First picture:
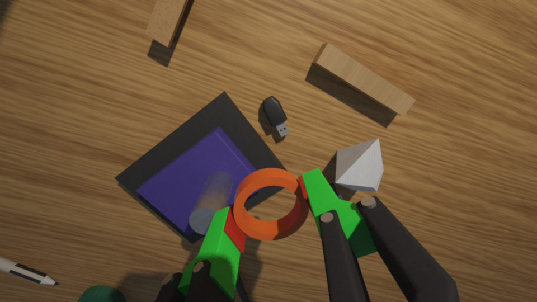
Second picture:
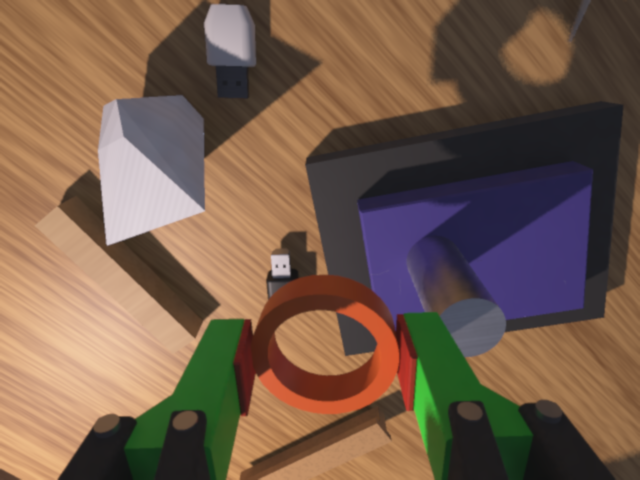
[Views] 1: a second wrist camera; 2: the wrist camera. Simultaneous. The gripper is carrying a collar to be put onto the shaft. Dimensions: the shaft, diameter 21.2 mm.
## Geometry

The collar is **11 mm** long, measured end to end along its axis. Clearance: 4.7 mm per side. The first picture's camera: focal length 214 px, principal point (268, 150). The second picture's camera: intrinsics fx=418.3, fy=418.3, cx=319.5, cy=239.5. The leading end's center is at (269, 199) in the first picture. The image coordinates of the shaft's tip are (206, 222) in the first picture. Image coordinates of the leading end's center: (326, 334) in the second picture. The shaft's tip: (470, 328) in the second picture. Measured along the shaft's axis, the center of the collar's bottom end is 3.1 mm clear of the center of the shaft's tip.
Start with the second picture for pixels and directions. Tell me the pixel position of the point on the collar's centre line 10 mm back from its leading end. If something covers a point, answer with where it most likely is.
(324, 356)

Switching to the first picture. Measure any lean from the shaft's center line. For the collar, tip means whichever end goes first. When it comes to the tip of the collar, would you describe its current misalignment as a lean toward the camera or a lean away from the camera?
Away

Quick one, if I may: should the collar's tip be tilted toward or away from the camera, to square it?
Toward

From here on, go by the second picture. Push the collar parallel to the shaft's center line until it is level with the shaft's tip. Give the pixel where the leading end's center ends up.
(326, 328)

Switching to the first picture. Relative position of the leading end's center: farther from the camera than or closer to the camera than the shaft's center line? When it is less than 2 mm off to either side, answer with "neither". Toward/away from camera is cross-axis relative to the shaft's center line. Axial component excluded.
Closer

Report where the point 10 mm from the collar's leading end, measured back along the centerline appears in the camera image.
(271, 210)

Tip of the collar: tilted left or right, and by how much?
Left by 3°

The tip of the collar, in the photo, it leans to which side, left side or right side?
left

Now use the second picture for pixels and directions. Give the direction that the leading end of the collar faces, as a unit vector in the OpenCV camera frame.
[0.08, -0.40, 0.91]

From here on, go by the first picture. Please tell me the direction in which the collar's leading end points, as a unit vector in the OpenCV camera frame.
[-0.09, -0.36, 0.93]

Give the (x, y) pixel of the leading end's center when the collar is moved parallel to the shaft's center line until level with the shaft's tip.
(269, 196)

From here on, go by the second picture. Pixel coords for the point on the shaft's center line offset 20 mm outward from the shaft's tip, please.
(494, 375)
